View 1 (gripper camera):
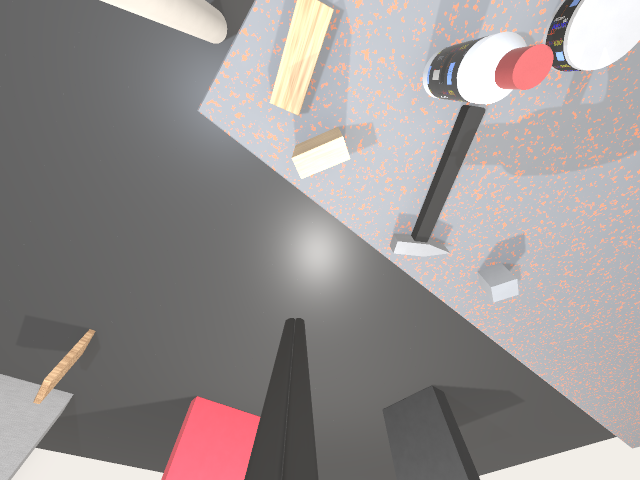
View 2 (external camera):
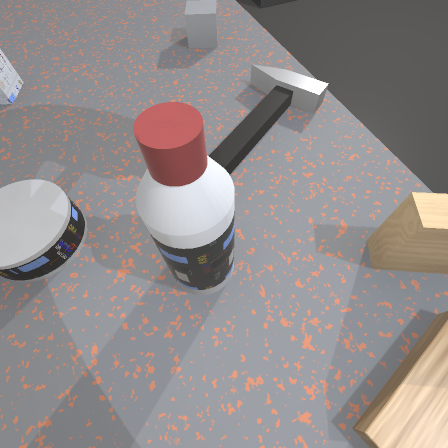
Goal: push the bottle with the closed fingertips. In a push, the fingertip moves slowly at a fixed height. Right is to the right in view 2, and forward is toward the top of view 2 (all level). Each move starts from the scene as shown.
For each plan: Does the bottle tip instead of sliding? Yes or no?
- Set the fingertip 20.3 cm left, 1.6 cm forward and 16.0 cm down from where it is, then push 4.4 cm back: Yes
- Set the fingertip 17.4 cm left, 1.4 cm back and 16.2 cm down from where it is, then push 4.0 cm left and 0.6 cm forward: Yes
